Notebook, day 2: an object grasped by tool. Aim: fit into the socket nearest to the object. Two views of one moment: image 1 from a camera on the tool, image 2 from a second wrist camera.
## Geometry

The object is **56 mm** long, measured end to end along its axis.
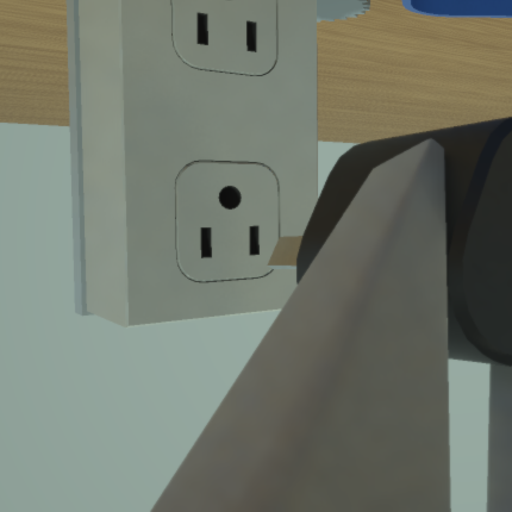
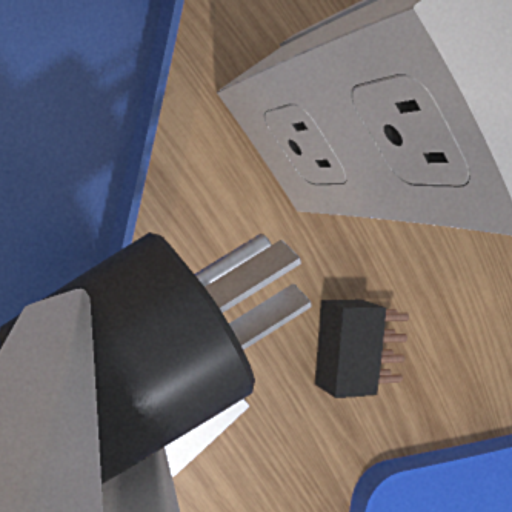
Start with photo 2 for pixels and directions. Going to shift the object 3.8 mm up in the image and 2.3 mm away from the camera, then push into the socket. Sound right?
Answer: Not yet. Swing the object's back end 6.5 degrees down in the image, pivoting on its leading end. Turn it 30.0 degrees counterclockwise, as seen from its back end. Then make that move, and push it straight in.
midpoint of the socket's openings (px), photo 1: [230, 221]
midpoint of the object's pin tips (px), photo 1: [308, 244]
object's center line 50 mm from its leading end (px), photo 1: [499, 239]
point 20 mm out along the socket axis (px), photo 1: [268, 223]
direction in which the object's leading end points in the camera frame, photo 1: [-0.73, 0.02, 0.69]
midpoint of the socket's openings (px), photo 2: [408, 133]
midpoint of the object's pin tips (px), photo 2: [283, 258]
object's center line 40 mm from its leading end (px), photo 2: [111, 365]
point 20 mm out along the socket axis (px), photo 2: [348, 182]
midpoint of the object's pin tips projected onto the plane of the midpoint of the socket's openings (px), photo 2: [423, 143]
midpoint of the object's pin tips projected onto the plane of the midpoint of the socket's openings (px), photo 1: [220, 235]
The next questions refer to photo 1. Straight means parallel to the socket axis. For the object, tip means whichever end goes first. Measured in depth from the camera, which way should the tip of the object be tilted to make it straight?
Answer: Away from the camera
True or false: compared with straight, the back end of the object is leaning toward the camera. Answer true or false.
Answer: false
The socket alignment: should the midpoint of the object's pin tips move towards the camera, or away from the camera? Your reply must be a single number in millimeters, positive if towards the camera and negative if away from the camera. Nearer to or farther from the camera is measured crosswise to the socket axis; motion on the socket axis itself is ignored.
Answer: -2.4
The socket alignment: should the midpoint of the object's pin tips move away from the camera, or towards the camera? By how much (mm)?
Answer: away, 2.4 mm
